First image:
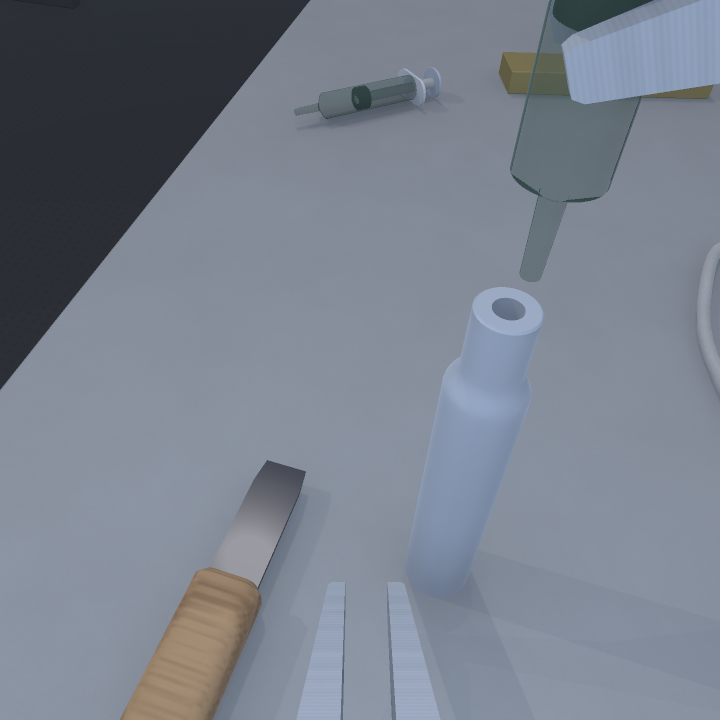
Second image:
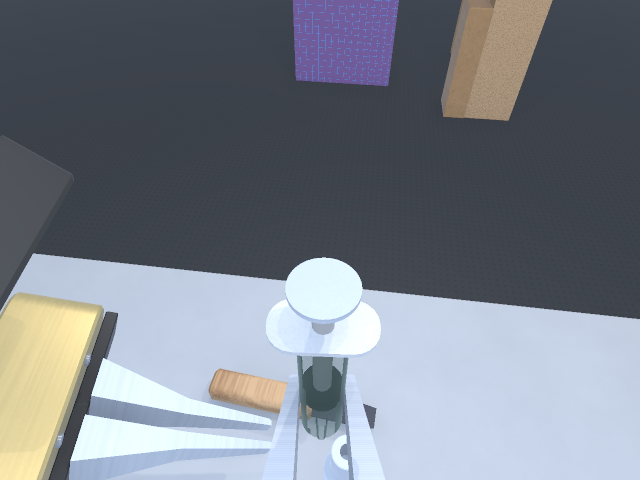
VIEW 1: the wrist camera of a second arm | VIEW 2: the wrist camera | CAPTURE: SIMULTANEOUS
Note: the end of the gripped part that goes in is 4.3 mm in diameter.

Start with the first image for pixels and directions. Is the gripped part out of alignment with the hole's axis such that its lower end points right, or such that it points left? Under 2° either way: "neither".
neither

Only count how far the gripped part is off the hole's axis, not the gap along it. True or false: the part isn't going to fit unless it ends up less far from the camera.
False

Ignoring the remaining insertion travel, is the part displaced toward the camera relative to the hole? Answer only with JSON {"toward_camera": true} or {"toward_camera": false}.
{"toward_camera": true}
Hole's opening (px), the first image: (508, 308)
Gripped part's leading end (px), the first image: (530, 275)
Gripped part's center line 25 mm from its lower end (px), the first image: (574, 124)
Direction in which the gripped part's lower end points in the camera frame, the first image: [-0.05, 0.69, 0.72]
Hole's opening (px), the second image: (347, 451)
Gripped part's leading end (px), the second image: (321, 435)
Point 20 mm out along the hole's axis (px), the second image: (350, 433)
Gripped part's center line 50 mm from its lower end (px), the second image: (322, 373)
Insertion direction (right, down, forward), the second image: [0.00, 0.69, 0.72]
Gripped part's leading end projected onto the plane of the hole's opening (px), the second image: (321, 449)
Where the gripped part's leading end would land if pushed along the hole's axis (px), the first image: (508, 348)
